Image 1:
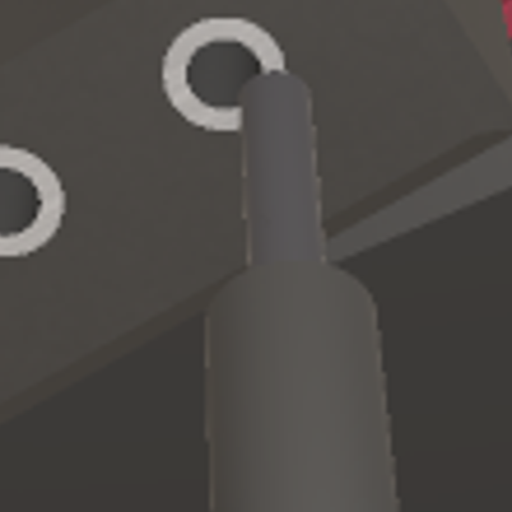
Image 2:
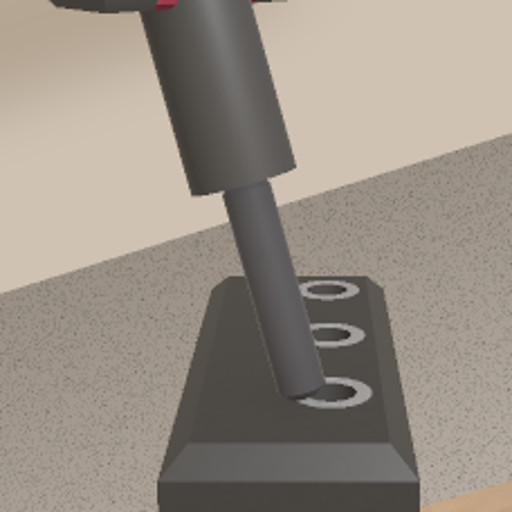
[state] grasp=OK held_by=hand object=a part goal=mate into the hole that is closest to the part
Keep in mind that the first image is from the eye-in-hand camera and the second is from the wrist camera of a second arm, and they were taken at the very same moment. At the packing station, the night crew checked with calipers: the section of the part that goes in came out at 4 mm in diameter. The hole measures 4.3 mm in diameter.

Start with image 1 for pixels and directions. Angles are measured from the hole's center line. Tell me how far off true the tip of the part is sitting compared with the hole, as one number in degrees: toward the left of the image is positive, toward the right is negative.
4°

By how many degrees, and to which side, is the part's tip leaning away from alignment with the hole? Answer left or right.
4 degrees, left

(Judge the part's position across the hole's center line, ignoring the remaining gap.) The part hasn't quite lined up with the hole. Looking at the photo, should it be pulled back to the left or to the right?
It should be pulled back to the left.

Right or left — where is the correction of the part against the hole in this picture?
Left

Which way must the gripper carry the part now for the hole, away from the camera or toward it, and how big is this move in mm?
Toward the camera, 1 mm.

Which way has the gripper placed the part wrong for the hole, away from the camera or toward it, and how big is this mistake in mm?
Away from the camera, 1 mm.

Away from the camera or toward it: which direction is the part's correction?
Toward the camera.

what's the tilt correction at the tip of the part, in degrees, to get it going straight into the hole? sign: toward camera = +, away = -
-16°

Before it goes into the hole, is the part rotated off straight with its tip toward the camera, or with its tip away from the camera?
It's rotated with its tip toward the camera.

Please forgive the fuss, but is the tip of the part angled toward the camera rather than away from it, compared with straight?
Yes
